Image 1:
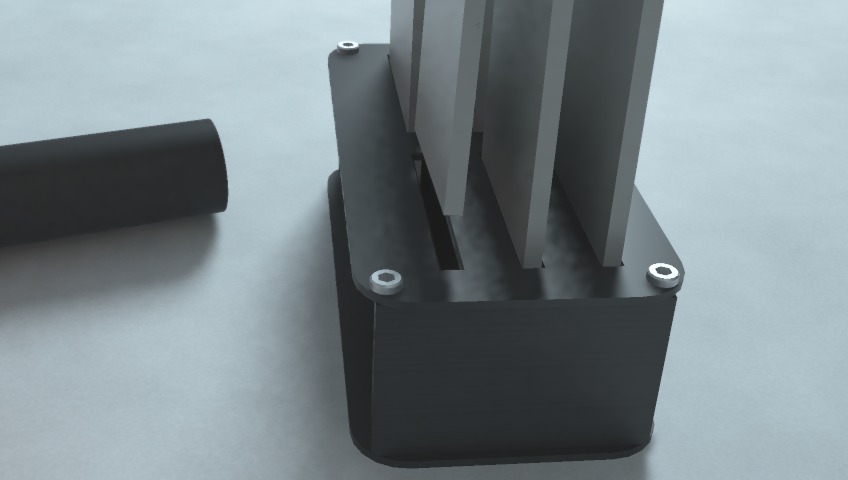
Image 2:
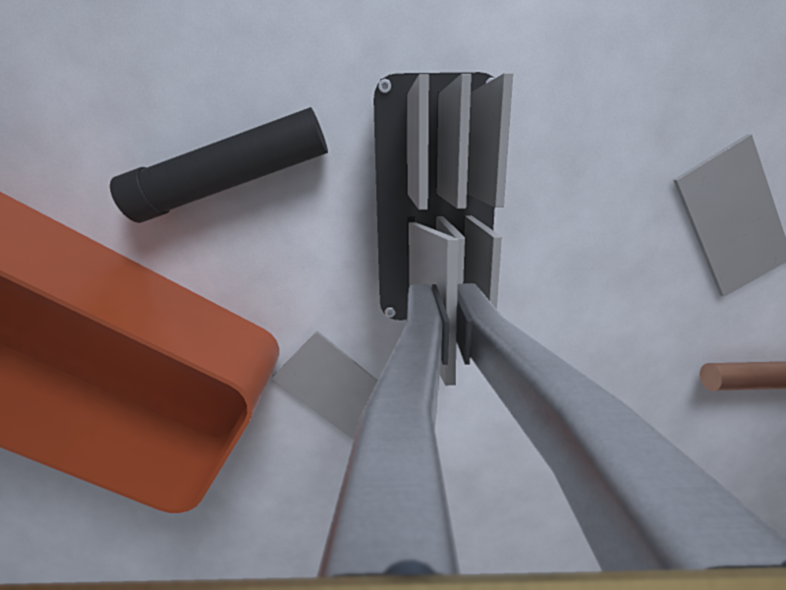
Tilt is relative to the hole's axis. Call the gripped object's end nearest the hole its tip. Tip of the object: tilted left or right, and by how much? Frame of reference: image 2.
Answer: Left by 4.6°
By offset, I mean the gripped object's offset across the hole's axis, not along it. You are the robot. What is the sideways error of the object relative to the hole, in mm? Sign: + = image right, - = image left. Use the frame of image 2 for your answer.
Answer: -0.8 mm
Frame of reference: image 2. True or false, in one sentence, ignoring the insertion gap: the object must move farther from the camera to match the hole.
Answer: False, it must not move farther from the camera.
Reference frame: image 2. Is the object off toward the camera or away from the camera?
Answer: away from the camera
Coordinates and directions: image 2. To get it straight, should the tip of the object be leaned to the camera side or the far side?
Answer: Lean it 5.2° to the camera side.
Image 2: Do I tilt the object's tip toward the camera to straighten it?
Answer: Yes.
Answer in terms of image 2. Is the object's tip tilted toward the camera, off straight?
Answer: No.
